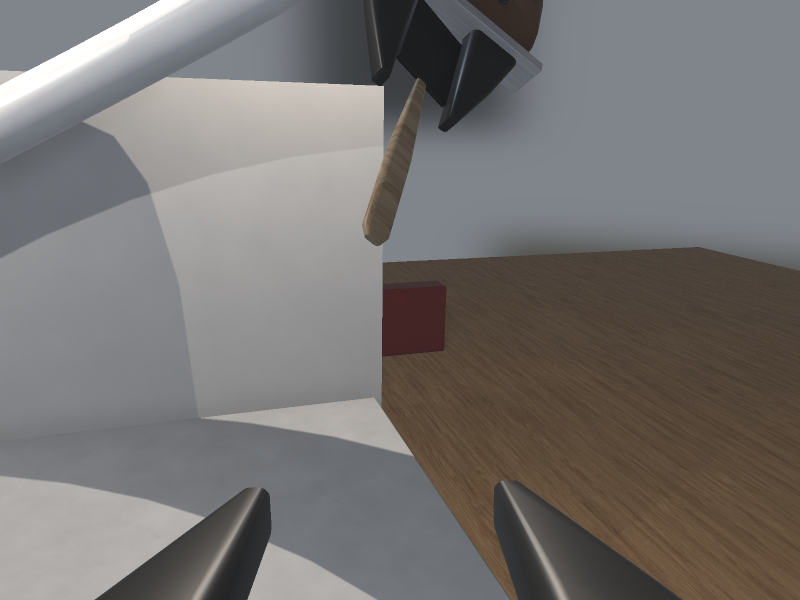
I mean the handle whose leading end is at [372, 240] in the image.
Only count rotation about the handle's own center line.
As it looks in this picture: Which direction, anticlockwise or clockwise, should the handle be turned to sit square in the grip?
Anticlockwise
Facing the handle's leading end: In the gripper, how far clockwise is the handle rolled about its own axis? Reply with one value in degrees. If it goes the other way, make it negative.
12.9
